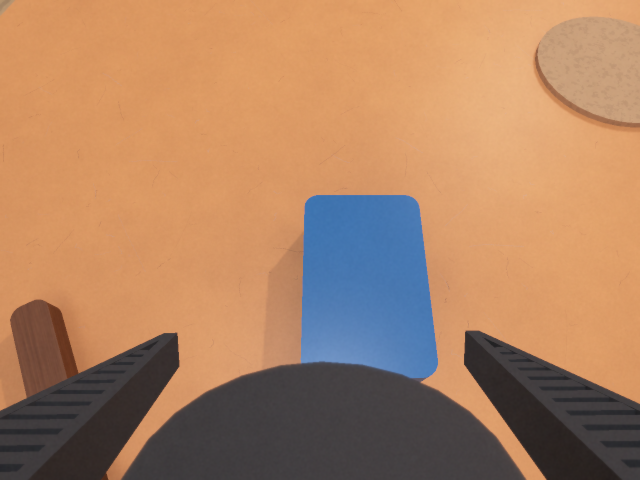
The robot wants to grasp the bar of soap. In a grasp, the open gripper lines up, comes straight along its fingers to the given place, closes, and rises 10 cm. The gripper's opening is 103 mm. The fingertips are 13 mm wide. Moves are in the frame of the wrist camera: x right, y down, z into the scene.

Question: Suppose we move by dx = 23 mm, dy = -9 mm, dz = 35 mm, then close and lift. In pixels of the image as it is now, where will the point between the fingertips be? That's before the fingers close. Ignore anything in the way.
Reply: (373, 308)

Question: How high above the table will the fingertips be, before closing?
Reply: 30 mm

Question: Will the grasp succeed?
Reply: No.

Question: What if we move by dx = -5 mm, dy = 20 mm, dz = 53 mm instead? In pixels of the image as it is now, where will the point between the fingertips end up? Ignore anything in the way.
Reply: (310, 361)

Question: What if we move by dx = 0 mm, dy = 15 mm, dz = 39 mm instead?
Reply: (321, 359)

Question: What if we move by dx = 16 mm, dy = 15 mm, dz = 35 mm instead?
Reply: (356, 360)

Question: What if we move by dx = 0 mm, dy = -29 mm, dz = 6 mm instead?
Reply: (321, 266)

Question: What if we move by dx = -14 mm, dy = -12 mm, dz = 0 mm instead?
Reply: (282, 316)

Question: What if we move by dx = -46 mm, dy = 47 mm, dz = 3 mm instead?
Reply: (195, 475)

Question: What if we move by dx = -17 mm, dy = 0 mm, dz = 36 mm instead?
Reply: (283, 327)

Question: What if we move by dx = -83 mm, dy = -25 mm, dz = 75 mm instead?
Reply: (168, 266)
